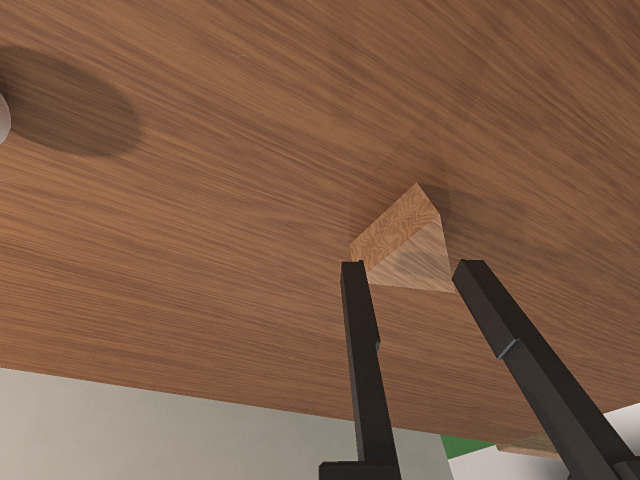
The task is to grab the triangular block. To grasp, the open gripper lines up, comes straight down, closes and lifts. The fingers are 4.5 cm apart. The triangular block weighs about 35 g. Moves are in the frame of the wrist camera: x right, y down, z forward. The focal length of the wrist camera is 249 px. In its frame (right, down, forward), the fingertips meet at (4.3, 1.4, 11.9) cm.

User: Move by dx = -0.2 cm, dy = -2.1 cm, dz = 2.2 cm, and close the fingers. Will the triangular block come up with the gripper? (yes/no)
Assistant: no
